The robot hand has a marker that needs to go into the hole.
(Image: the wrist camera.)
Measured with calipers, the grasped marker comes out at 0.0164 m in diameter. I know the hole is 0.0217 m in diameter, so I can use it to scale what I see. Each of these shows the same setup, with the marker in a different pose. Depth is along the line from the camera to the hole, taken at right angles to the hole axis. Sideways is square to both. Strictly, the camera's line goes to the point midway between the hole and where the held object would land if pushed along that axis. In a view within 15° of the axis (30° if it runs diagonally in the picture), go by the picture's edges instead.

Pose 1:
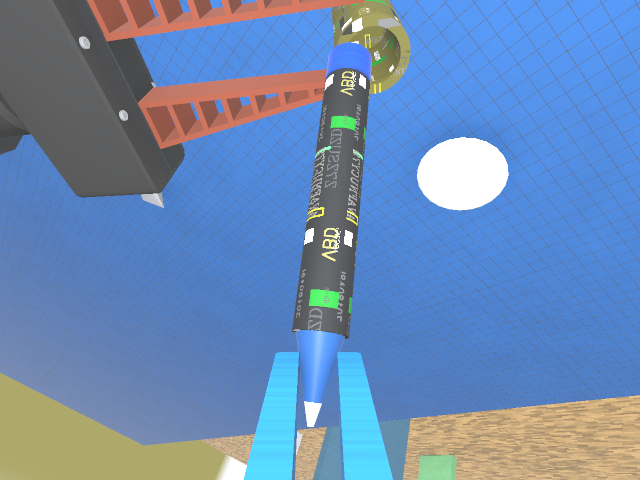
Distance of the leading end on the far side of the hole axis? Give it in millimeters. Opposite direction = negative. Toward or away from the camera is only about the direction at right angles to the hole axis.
-4.0

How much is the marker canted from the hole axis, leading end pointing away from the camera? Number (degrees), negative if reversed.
-23

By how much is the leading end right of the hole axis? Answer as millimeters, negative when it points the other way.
-8.3

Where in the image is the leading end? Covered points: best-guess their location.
(350, 58)

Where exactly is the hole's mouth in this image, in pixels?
(372, 56)

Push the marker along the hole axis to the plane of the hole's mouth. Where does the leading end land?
(349, 52)

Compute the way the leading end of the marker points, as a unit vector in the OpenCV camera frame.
[0.11, -0.93, 0.34]

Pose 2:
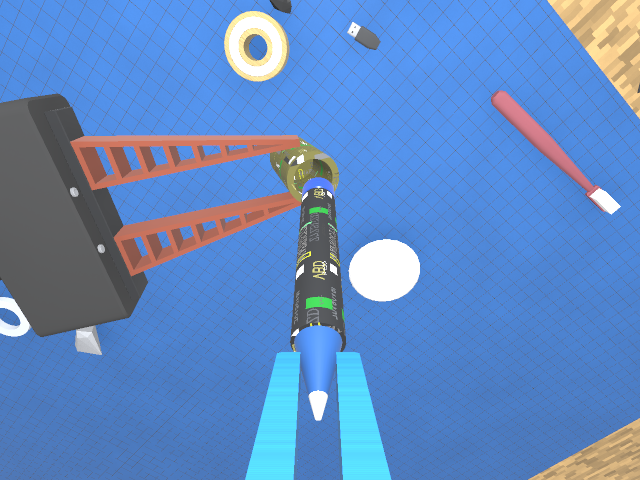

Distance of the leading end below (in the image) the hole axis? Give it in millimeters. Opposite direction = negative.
3.1

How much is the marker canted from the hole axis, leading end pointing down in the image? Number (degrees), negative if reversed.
-10

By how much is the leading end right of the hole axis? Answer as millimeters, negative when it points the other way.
-1.1

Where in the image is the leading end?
(318, 191)

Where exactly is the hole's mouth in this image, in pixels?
(313, 178)

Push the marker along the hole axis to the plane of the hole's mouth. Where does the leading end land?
(311, 184)

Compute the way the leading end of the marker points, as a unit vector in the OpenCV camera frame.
[0.00, -0.55, 0.83]

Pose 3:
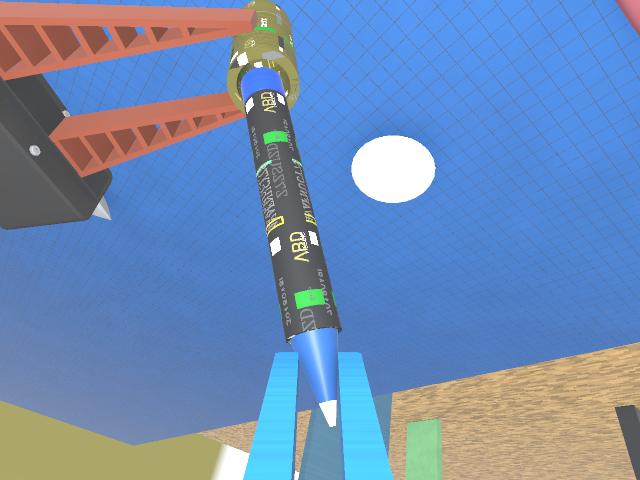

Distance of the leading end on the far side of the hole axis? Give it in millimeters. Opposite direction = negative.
-2.3

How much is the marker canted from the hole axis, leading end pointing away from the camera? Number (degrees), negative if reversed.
-16

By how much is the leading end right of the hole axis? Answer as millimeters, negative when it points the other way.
-1.0

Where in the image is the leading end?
(261, 83)

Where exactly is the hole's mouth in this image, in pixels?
(263, 86)

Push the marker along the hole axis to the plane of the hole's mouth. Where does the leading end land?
(261, 80)

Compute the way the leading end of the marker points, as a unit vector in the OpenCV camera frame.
[-0.21, -0.88, 0.42]

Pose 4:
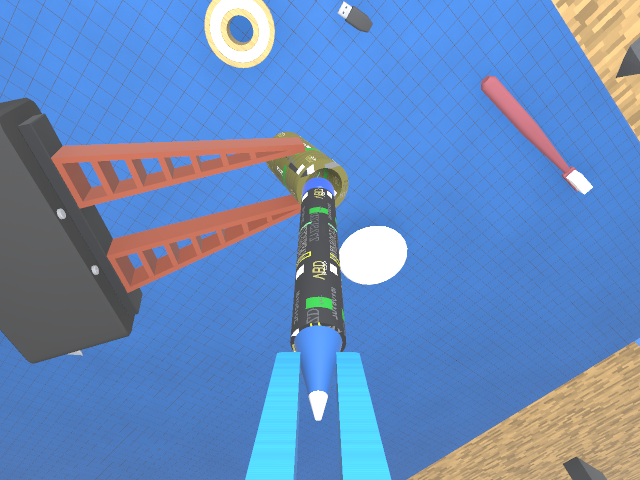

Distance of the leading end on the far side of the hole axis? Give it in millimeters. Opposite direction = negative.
-2.5

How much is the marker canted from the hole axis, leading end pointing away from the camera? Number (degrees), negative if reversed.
13

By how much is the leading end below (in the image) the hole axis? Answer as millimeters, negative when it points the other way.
3.0

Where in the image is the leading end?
(318, 191)

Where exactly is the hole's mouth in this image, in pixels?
(323, 188)

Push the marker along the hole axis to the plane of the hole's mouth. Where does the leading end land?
(316, 189)

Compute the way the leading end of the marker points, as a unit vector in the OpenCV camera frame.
[0.00, -0.55, 0.83]

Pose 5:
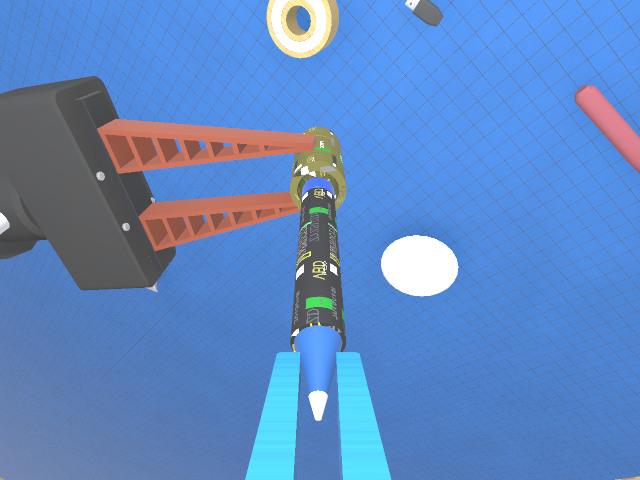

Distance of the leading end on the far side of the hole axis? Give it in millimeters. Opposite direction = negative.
0.0

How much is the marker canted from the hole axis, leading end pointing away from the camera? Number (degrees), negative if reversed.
0

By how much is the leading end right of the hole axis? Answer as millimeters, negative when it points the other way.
0.0

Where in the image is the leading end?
(318, 191)

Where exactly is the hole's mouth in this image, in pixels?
(318, 190)

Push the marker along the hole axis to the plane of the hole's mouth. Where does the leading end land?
(318, 190)

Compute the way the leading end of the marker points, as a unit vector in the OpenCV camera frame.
[0.00, -0.55, 0.83]

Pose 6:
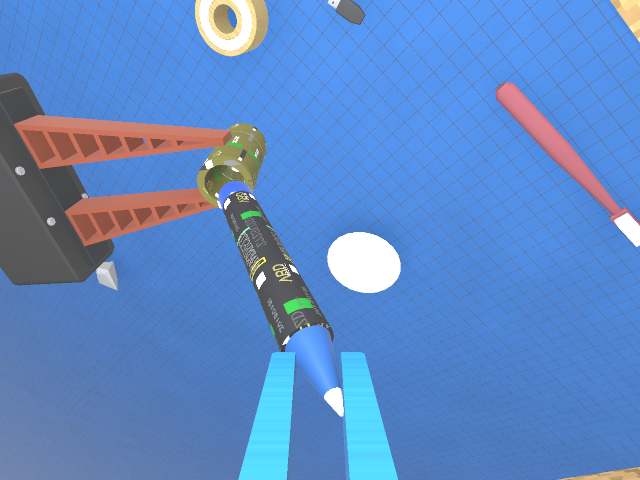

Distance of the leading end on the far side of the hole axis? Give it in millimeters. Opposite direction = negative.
-3.6

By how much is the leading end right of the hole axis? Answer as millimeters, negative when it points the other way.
6.5

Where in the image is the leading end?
(234, 195)

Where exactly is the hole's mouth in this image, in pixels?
(225, 184)

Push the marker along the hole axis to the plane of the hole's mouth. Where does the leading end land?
(239, 184)

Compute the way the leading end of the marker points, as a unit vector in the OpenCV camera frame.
[-0.37, -0.52, 0.77]

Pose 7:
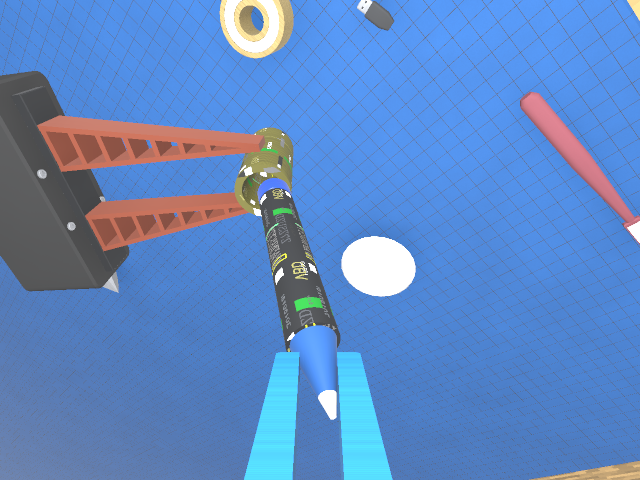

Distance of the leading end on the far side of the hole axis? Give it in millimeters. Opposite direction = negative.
-2.3

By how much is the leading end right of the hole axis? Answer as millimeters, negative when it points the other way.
5.3

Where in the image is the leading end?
(273, 192)

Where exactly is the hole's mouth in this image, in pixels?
(263, 191)

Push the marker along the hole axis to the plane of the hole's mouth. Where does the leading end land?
(274, 189)

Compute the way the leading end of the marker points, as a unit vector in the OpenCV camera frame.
[-0.21, -0.54, 0.81]
